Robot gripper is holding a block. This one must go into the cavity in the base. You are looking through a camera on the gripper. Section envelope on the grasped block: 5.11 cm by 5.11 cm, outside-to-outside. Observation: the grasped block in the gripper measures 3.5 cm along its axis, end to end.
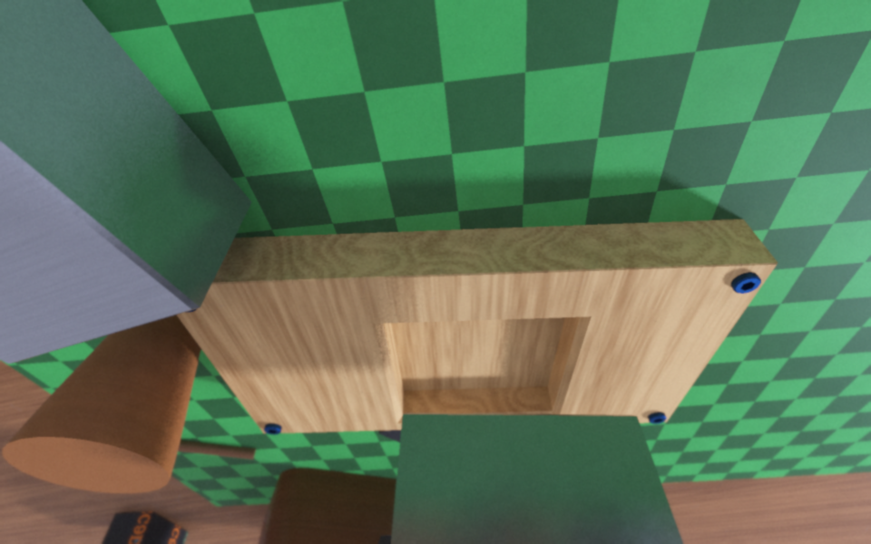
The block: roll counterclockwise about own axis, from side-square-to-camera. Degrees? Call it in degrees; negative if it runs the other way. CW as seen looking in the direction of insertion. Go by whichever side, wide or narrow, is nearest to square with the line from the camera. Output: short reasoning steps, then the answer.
Across its leading end, its midline runs from (412,466) to (604,468)
Square to the camera, that would run from (413,472) to (606,461)
So it's rolled about 8° clockwise
=> -8
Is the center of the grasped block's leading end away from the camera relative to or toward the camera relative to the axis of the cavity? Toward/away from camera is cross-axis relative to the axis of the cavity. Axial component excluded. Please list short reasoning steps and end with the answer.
Leading end at (508,467), cavity at (479,378)
Gap along the axis ≈ 28.6 mm
Pushed straight in, it lands at (497,370)
Its miss has a component of 6.1 px toward the camera
Scale that way ≈ 1.75 px/mm
Offset = 6.1 / 1.75 = 3.5 mm
=> Toward
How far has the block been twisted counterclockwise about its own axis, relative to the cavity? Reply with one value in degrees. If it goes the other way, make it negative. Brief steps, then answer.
Across its leading end, its midline runs from (412,466) to (604,468)
Matched to the cavity, that would run from (412,467) to (605,466)
So it's rolled about 2° clockwise
=> -2
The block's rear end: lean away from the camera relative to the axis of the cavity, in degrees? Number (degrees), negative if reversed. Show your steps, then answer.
If it were straight, the block would be seen about 69° from end-on
It's seen about 64° from end-on
Its rear end leans 69 - 64 = 5° toward the camera, so its leading end points away from the camera
=> -5
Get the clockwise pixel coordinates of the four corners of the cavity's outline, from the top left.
(382,328), (582,321), (553,416), (402,420)
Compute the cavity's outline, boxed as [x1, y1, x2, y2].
[382, 321, 582, 420]
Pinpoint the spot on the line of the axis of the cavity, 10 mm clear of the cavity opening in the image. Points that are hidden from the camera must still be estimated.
(481,408)
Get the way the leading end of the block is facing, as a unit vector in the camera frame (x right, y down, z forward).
[0.01, -0.65, 0.76]
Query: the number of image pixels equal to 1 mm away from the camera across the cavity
1.7
